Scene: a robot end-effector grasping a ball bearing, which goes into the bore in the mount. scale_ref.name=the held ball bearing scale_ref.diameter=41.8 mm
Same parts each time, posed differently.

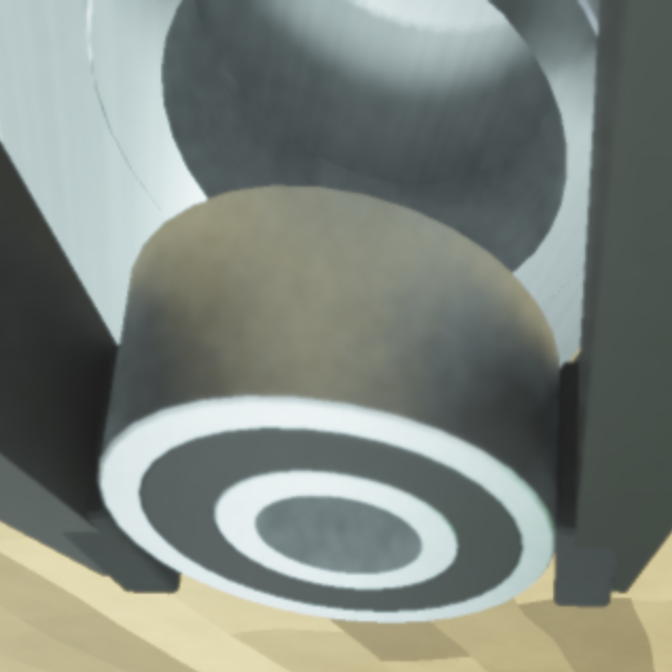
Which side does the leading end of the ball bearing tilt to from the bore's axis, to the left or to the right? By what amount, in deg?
0 deg
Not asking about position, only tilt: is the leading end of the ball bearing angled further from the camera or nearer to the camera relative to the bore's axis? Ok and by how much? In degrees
0 deg
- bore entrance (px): [373, 158]

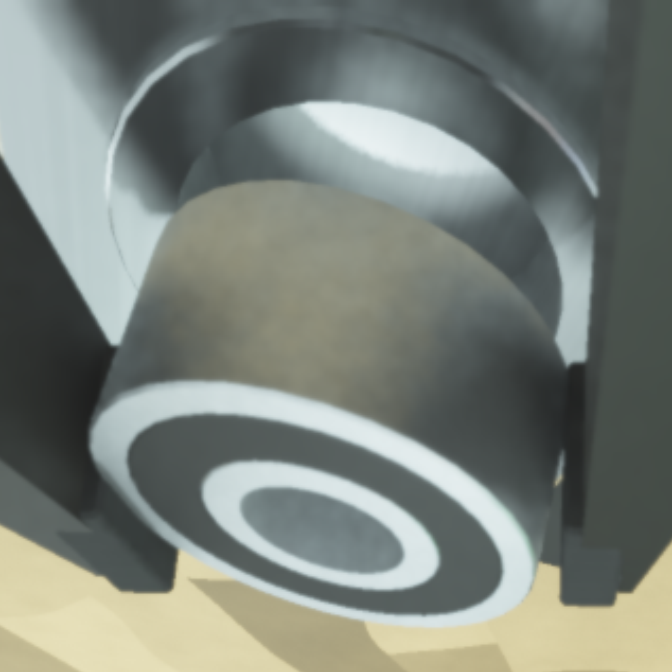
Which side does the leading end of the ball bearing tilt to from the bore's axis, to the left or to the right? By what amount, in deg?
right, 8 deg
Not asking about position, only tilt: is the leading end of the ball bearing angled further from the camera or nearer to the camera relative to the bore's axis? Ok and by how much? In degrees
nearer, 5 deg
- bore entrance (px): [377, 293]

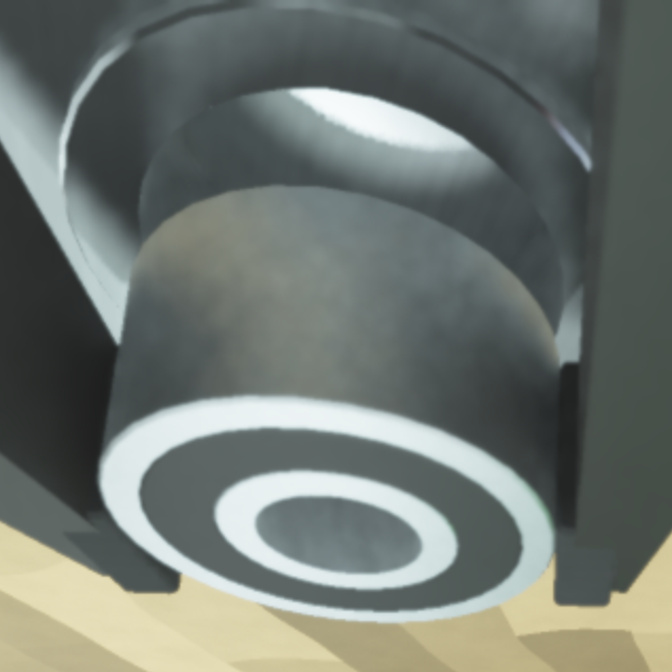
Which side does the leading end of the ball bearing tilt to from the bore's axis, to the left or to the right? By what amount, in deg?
0 deg
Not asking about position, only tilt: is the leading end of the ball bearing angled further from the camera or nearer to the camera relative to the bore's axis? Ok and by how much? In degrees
0 deg
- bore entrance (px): [362, 289]

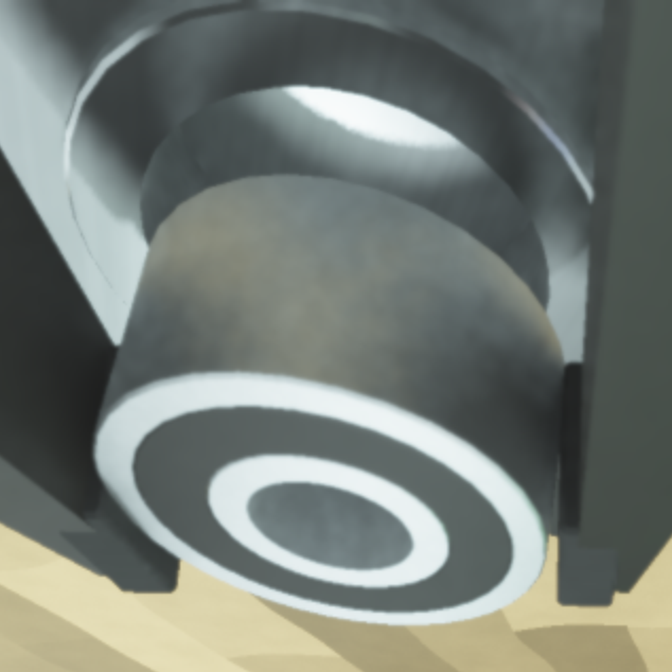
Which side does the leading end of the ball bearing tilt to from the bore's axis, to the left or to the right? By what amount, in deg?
right, 5 deg
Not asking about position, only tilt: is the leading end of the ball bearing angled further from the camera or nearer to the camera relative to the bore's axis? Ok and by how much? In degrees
further, 1 deg
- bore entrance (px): [355, 280]

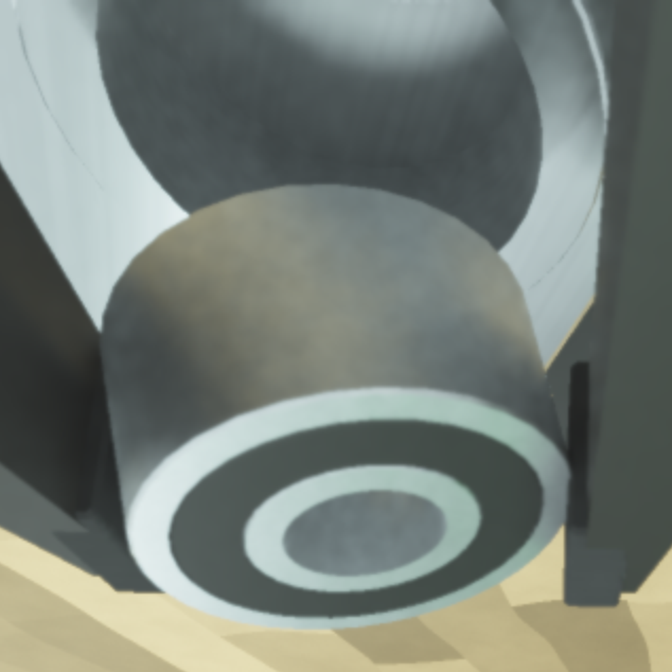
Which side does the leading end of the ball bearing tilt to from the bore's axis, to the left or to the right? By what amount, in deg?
left, 14 deg
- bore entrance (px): [332, 135]

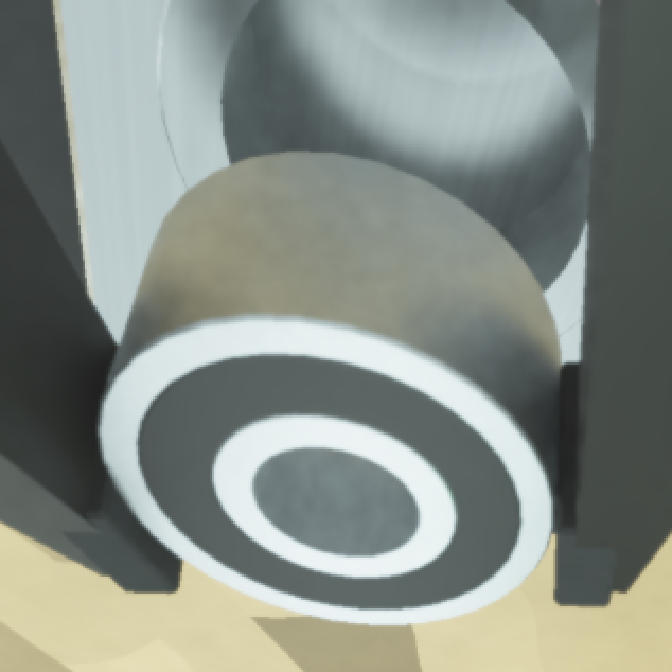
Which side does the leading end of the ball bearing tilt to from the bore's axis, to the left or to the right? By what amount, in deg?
0 deg
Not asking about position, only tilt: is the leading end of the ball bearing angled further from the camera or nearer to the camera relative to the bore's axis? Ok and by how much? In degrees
0 deg
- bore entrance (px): [411, 177]

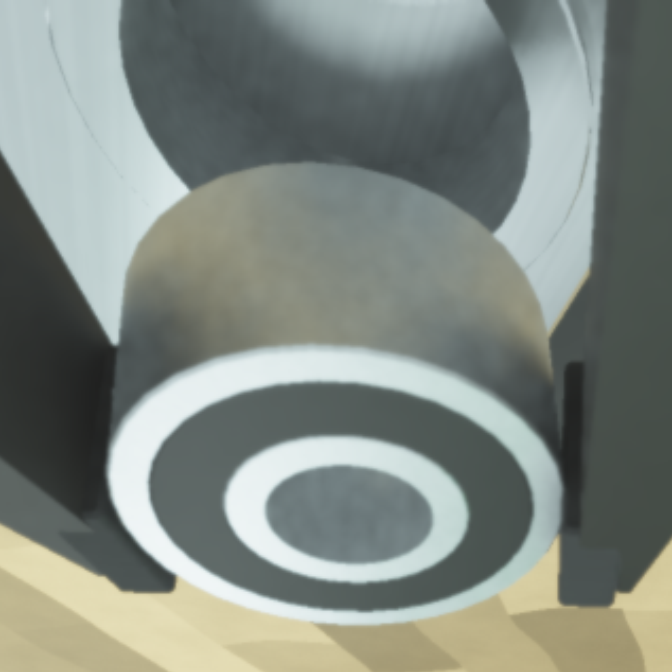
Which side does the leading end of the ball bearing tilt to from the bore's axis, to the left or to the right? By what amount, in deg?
left, 5 deg
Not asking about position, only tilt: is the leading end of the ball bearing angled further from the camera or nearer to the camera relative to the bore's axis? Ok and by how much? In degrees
further, 6 deg
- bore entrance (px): [335, 124]
